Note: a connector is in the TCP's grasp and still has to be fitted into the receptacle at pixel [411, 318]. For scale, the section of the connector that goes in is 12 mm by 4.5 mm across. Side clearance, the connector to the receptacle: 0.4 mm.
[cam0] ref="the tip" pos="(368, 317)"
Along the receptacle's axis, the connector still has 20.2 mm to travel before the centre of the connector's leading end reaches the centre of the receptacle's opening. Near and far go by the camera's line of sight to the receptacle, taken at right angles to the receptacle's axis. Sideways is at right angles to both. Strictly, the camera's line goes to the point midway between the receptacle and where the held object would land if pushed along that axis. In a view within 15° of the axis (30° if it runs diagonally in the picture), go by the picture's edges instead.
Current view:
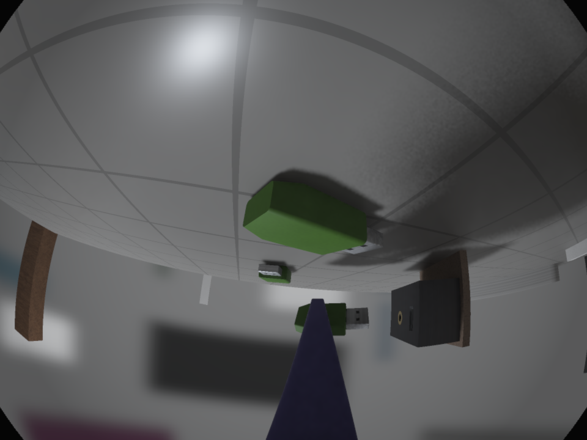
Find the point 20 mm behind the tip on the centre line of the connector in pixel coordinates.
(331, 319)
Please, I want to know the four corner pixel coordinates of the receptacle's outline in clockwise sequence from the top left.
(409, 306), (413, 306), (412, 331), (408, 331)
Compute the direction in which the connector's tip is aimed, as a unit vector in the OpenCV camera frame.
[0.97, -0.08, -0.25]
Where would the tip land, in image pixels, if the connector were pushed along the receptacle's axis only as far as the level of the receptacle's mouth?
(404, 316)
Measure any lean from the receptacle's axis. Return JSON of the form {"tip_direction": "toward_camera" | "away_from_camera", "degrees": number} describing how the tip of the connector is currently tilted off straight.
{"tip_direction": "toward_camera", "degrees": 5}
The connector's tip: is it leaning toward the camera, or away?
toward
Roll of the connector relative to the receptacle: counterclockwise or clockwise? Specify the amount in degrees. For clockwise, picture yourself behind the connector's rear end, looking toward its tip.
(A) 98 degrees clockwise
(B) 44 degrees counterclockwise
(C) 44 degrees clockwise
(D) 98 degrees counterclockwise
B
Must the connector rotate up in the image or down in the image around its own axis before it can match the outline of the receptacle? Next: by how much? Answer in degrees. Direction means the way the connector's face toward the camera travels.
44 degrees down
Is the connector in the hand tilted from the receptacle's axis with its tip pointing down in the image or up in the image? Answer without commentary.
Up
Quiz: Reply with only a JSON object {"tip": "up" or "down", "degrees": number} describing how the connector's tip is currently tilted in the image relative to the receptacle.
{"tip": "up", "degrees": 3}
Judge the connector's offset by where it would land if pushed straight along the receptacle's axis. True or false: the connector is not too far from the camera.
False
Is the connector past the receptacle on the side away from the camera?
Yes
